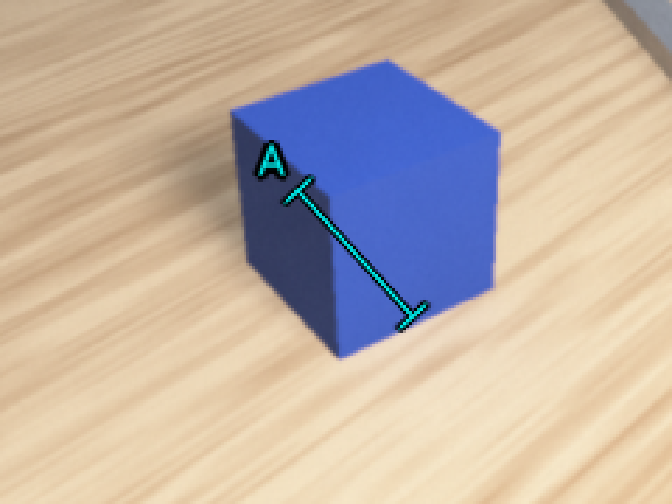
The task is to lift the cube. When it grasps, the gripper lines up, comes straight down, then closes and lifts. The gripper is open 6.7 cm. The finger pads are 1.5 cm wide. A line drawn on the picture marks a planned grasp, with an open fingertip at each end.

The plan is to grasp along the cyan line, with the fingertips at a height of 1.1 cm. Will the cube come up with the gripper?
Yes.
